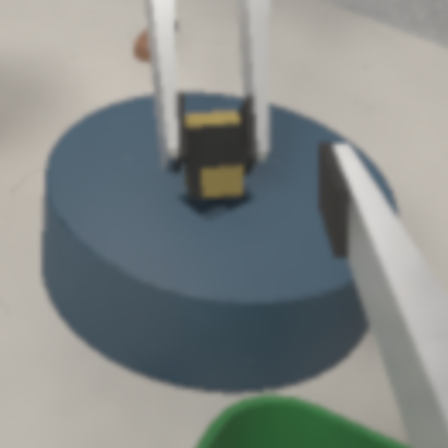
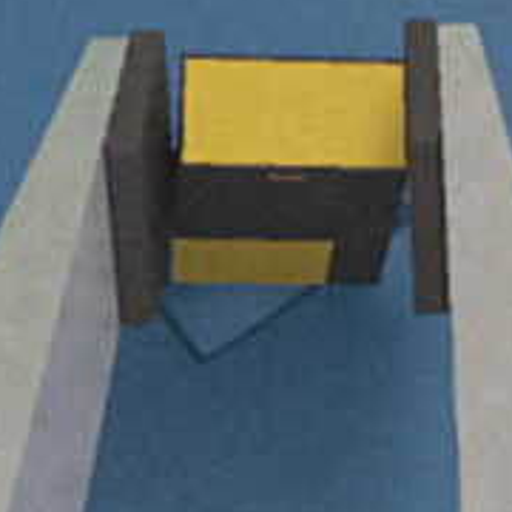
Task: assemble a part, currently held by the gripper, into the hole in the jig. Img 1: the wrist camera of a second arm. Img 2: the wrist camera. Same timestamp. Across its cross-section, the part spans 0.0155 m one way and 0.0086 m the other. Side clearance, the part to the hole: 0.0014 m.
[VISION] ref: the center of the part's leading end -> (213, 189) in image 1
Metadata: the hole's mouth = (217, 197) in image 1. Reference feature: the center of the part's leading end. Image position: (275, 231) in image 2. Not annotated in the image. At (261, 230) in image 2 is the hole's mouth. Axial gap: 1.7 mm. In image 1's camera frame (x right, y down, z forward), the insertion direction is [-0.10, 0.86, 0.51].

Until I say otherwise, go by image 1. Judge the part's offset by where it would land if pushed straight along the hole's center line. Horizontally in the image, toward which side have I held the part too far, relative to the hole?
The left.

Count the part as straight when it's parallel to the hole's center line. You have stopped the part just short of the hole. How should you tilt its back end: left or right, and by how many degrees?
Right, 9°

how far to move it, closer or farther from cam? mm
closer, 0.8 mm

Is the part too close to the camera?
No.

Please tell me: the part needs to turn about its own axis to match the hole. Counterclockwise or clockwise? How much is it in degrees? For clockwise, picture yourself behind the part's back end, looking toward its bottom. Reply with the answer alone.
counterclockwise, 35°

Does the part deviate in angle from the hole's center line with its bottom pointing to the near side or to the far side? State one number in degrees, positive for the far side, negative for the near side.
-6

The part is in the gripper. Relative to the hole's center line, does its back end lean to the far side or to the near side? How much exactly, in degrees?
far side, 6°

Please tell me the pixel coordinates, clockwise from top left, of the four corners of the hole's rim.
(180, 197), (227, 177), (254, 197), (207, 218)

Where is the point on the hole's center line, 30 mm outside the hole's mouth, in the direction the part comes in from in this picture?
(232, 106)

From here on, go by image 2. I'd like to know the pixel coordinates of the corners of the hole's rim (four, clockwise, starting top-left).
(120, 243), (315, 117), (402, 217), (204, 351)

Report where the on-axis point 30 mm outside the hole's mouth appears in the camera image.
(223, 7)

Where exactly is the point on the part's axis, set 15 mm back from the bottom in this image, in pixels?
(287, 153)

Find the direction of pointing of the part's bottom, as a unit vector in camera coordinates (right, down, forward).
[-0.09, 0.48, 0.87]

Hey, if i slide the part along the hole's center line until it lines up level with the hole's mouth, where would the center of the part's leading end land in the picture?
(277, 242)

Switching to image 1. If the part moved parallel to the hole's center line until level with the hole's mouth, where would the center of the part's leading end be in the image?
(212, 194)

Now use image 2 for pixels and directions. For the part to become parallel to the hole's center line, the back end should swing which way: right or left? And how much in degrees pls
left, 7°

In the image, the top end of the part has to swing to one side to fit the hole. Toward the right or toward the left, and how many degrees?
Toward the left, 7°
